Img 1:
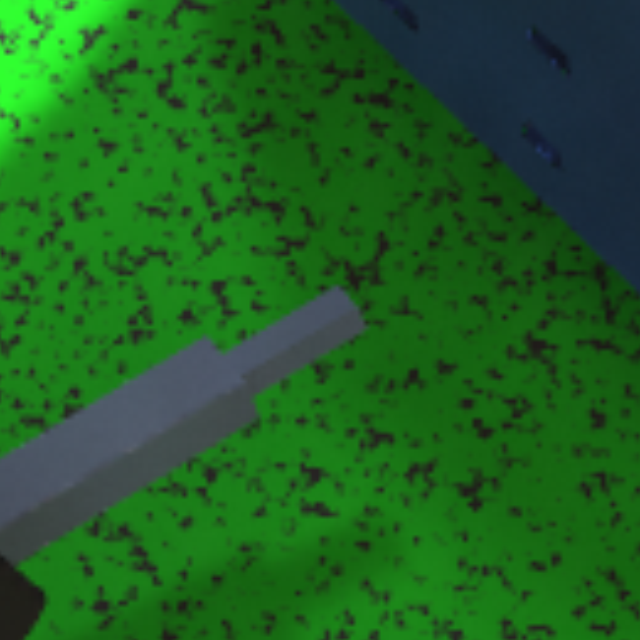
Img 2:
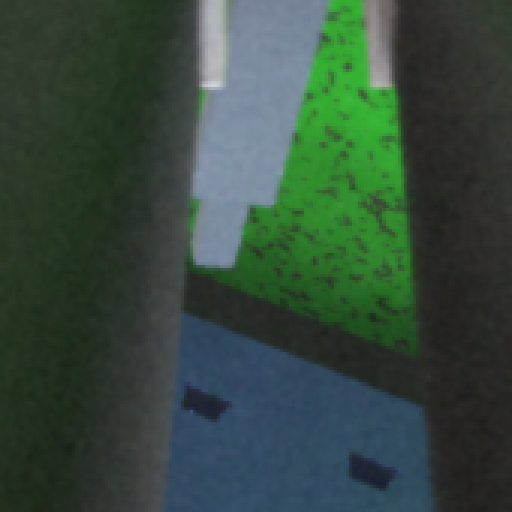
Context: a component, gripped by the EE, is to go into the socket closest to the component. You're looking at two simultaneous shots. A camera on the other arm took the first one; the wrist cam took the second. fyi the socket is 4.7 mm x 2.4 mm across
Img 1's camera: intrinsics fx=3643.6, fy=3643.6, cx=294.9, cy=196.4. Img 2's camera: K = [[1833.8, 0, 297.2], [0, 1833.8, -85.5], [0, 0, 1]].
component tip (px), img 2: (213, 257)

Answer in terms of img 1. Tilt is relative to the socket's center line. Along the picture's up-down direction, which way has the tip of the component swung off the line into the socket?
Downward

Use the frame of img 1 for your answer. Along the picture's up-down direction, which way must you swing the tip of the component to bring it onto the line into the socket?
Upward
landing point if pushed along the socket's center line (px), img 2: (220, 378)
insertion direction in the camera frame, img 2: [0.00, 0.72, 0.70]
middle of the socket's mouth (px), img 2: (203, 402)

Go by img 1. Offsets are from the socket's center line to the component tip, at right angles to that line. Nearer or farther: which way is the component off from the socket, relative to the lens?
Farther
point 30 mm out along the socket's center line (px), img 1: (252, 365)
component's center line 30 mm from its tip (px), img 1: (20, 503)
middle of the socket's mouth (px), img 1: (542, 144)
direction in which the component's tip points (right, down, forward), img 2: [-0.18, 0.71, 0.68]
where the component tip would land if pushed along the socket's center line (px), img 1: (538, 162)
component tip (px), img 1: (351, 305)

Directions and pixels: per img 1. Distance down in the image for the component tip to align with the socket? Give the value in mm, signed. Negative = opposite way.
-1

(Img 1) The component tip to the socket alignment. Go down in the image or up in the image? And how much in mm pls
up, 1 mm

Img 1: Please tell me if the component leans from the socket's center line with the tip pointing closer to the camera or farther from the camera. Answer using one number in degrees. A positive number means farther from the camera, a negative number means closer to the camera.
-8

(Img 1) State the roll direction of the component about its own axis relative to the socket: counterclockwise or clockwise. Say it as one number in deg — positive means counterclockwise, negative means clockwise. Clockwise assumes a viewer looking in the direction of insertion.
24
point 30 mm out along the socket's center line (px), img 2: (190, 211)
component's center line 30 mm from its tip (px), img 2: (270, 28)

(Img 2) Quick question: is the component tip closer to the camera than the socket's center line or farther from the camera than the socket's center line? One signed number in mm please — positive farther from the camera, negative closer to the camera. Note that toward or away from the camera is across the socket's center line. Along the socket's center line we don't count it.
3

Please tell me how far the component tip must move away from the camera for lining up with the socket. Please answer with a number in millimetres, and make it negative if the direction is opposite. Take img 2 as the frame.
-3
